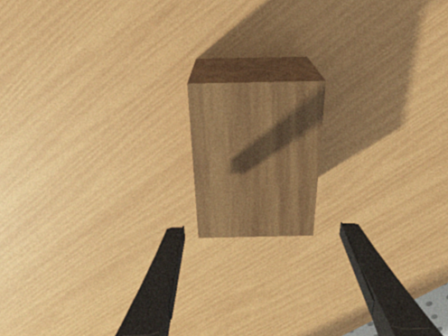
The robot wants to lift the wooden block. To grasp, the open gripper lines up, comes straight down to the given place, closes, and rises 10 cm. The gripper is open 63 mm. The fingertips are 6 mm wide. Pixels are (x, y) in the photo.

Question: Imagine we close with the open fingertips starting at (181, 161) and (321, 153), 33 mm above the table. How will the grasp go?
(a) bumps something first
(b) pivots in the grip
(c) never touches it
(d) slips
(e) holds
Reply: e
